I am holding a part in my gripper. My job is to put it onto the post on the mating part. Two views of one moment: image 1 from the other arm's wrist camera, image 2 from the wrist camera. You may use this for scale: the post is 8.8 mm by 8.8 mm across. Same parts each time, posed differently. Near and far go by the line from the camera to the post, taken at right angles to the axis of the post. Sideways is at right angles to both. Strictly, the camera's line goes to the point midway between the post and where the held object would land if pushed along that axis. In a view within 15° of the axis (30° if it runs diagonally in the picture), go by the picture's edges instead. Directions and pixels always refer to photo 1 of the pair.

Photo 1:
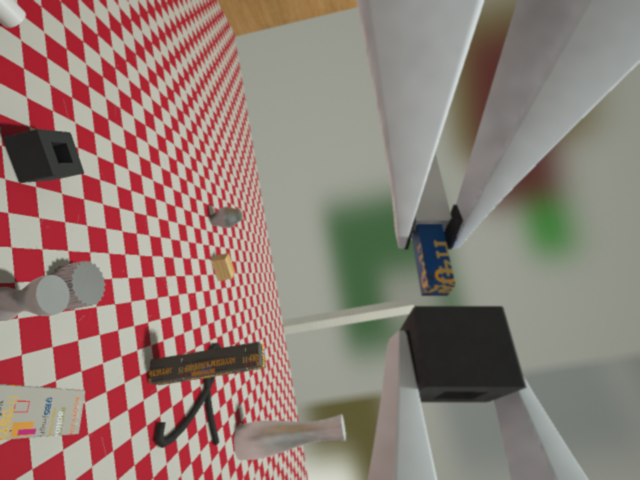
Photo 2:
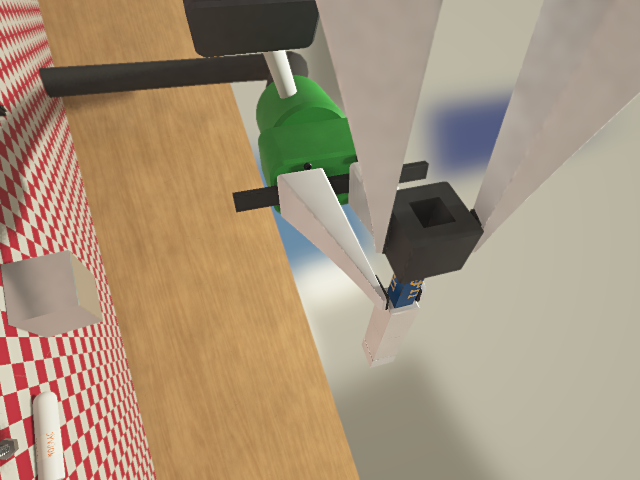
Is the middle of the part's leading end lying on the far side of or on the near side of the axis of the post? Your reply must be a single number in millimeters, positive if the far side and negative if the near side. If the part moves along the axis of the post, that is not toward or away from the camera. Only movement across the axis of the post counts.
-1.3

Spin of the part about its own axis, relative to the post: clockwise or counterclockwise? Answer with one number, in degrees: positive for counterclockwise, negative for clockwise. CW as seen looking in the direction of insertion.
0

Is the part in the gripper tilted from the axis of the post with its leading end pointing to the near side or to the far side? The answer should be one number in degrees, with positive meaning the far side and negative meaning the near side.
0

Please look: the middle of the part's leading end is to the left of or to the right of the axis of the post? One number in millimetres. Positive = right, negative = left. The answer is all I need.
0.5

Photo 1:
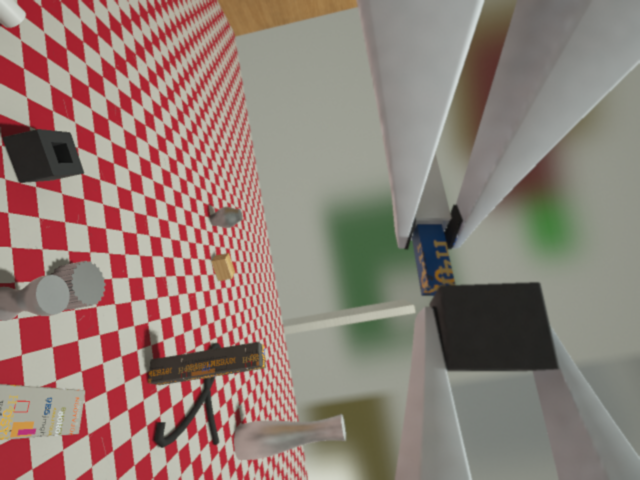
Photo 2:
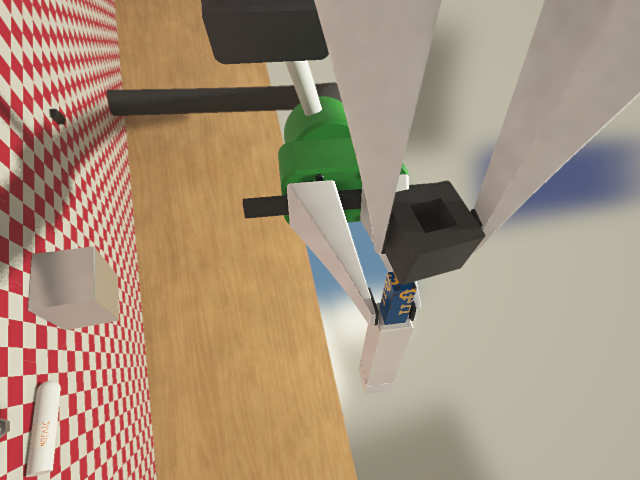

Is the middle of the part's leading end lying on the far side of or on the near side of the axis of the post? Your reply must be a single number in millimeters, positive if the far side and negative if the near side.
-6.1

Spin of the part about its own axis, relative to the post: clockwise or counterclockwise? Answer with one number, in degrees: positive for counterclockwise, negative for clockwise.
10

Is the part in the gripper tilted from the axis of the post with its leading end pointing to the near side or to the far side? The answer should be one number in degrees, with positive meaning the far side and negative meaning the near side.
-10

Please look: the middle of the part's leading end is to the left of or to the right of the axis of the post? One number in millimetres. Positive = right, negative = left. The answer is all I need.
11.2

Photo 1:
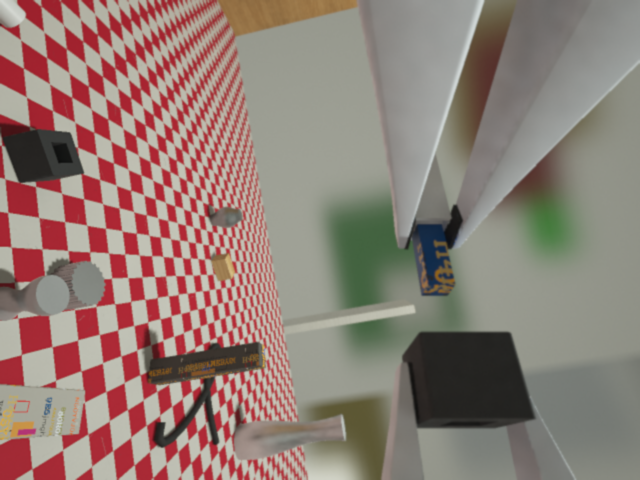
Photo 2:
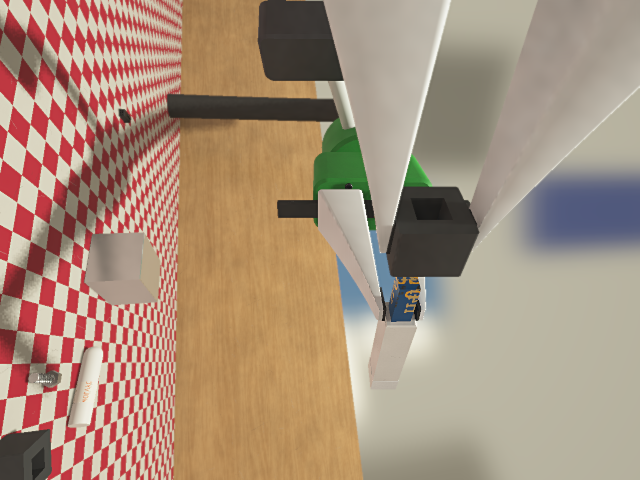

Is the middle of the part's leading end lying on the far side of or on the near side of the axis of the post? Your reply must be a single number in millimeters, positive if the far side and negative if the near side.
0.3

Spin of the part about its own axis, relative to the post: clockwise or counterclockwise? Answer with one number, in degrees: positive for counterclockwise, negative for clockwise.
0

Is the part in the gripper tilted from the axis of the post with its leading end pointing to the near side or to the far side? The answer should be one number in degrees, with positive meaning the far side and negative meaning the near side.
0

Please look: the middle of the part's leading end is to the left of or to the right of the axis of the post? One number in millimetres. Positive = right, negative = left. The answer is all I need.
0.8

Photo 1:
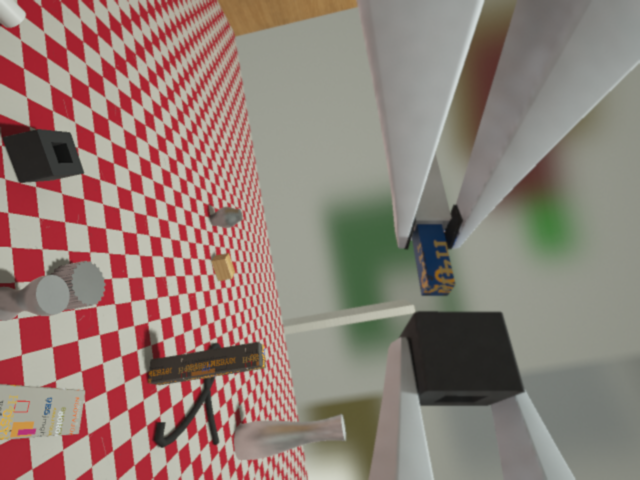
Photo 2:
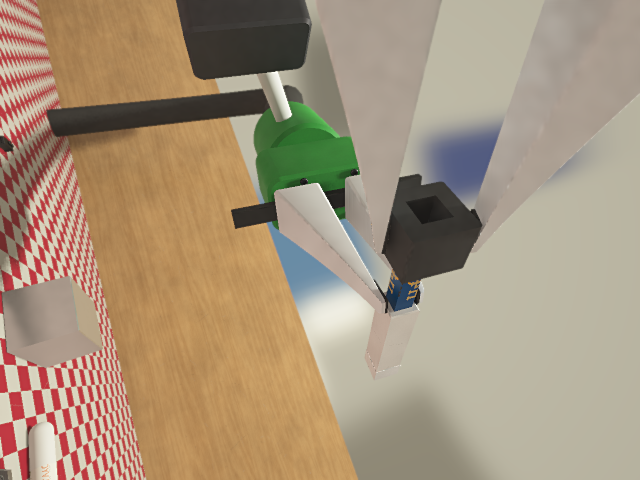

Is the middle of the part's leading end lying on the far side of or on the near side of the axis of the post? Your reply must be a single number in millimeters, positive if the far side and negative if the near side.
1.5

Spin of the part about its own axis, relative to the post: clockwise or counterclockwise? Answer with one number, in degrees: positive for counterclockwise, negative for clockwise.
0

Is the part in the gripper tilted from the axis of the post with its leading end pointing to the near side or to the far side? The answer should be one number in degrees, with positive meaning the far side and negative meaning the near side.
0

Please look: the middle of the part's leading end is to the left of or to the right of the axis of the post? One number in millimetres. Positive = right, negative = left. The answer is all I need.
0.3

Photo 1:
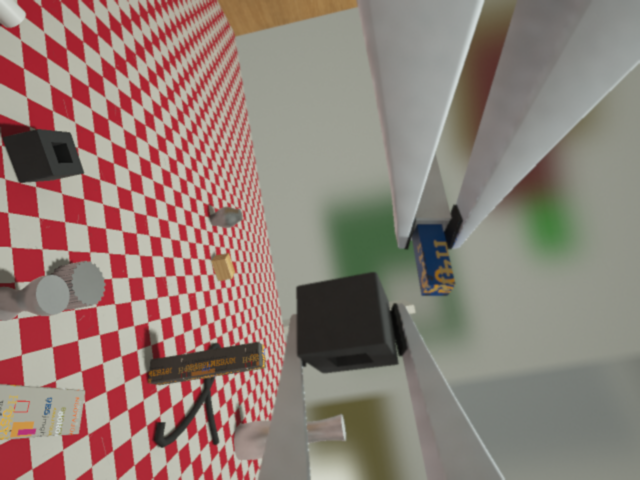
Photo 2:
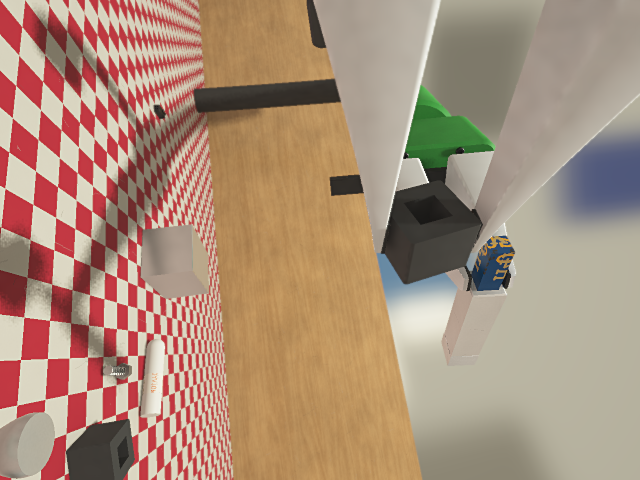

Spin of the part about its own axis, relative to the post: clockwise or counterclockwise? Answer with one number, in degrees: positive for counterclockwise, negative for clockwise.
18

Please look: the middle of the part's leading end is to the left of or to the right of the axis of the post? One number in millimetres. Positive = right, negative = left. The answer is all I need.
-29.9

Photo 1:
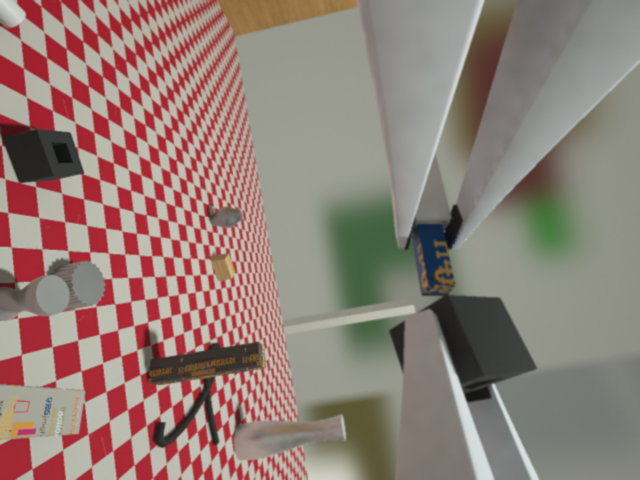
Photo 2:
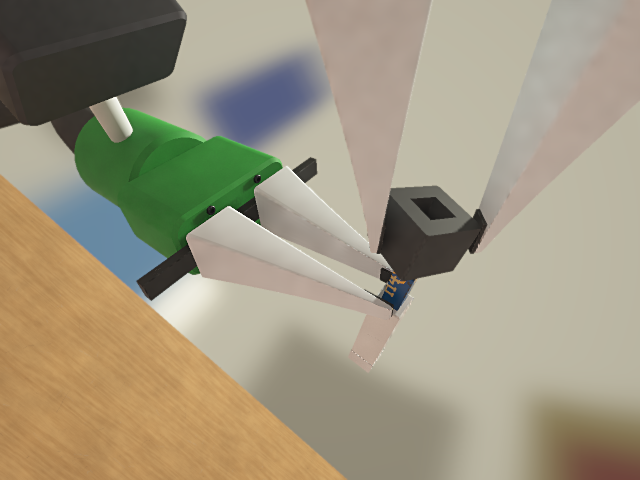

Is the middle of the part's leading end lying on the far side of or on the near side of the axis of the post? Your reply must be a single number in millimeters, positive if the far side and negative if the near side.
-2.7

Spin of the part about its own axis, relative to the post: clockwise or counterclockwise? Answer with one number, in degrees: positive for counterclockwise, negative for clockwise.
-30

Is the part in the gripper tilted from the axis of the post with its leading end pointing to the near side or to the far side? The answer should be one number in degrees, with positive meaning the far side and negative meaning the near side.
-4

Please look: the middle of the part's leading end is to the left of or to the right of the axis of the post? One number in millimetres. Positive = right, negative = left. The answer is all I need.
0.3
